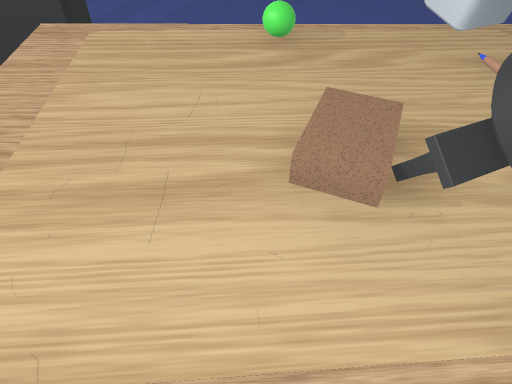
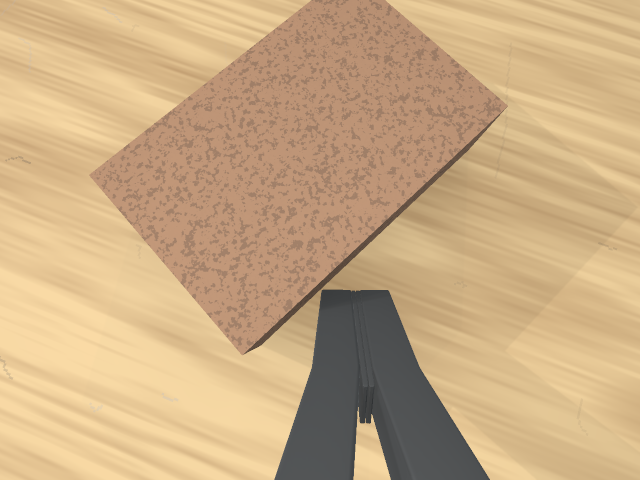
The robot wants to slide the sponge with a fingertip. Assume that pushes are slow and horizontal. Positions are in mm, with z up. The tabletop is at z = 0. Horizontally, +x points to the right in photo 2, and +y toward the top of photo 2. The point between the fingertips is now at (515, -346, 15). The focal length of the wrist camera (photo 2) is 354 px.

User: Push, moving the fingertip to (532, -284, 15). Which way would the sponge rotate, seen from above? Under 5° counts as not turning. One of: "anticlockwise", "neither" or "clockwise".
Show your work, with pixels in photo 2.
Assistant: The push goes from (354, 306) to (403, 121).
In photo 2, it goes mostly up.
The center of mass is at (304, 160).
The push's line passes right of the center of mass.
Pushing up, right of the center of mass, turns it counterclockwise.
Answer: anticlockwise
